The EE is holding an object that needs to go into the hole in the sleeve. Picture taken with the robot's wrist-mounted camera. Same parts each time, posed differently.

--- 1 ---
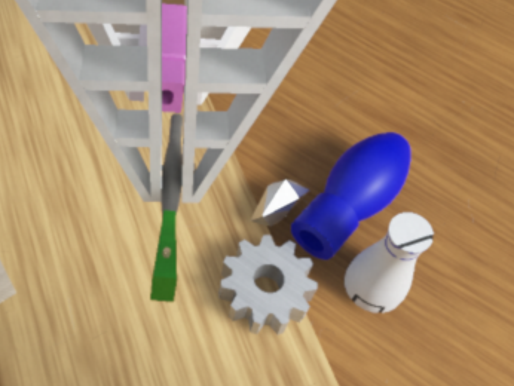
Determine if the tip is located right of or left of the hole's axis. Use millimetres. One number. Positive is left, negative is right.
-2.4
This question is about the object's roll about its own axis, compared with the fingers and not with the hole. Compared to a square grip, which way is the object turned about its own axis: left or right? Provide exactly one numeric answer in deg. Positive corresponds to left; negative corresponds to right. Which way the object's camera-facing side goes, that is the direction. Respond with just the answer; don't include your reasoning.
-4
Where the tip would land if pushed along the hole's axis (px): [176, 98]
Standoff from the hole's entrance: 7.9 mm

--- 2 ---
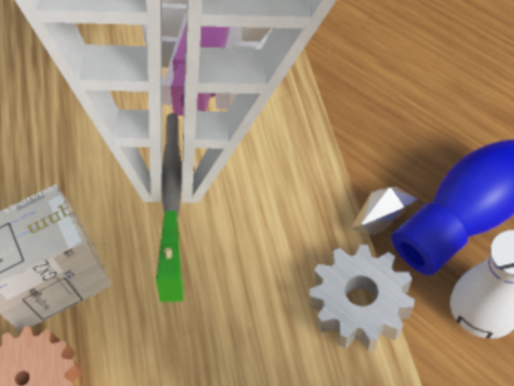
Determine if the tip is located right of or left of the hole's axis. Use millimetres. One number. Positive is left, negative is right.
2.1
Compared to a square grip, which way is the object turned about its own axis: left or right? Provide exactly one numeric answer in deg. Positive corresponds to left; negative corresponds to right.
6
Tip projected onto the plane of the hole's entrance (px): [177, 104]
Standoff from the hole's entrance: 5.2 mm

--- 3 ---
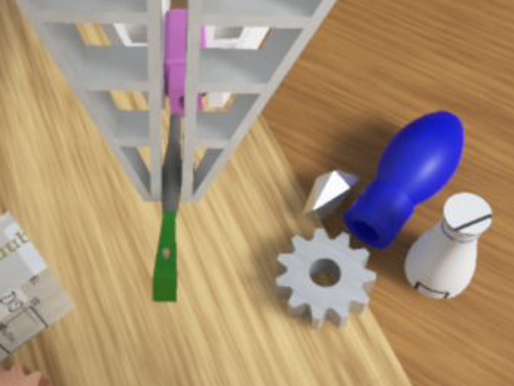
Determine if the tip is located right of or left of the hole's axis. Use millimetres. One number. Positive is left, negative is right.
2.3
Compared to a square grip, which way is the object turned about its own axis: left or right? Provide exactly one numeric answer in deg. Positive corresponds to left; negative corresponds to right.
0
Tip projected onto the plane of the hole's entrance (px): [175, 103]
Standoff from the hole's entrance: 5.7 mm

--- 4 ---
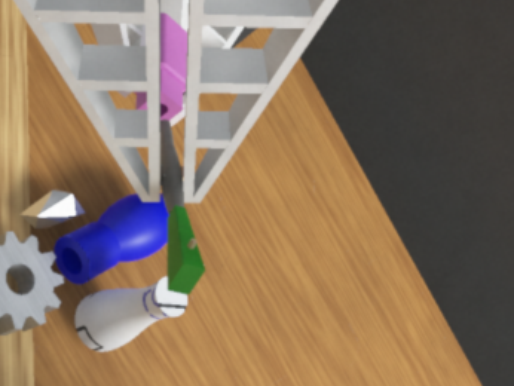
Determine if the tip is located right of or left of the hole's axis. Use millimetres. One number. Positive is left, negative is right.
-1.0
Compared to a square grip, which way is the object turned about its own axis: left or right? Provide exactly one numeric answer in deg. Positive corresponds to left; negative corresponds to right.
-23
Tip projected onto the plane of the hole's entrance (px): [163, 112]
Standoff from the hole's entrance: 4.8 mm

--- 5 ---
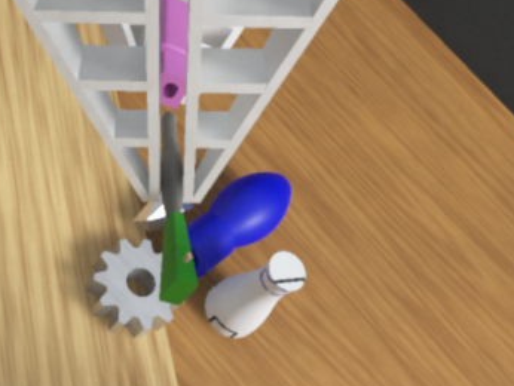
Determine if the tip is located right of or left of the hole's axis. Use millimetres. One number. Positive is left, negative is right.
0.4
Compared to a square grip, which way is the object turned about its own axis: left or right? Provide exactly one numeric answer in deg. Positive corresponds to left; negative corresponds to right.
-28
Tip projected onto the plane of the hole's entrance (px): [168, 93]
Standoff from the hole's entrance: 8.6 mm

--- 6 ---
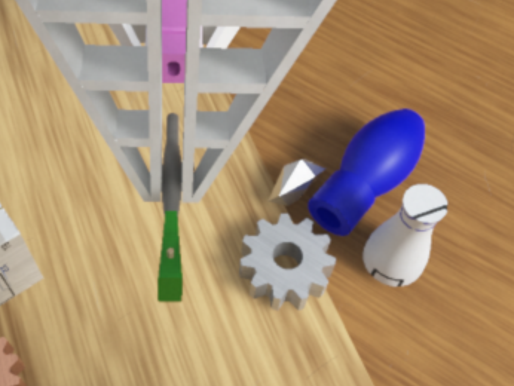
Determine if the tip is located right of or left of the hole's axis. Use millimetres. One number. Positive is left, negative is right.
0.0
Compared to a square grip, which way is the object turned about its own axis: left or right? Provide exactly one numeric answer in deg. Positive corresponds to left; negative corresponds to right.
0
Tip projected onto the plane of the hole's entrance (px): [173, 68]
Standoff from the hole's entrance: 19.4 mm

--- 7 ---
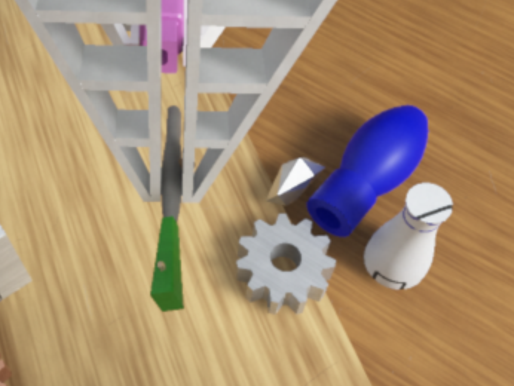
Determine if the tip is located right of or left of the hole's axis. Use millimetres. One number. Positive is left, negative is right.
-3.4
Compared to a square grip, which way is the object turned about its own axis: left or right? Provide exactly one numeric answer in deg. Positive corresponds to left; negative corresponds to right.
18
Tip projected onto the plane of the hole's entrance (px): [174, 79]
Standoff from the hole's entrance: 11.7 mm
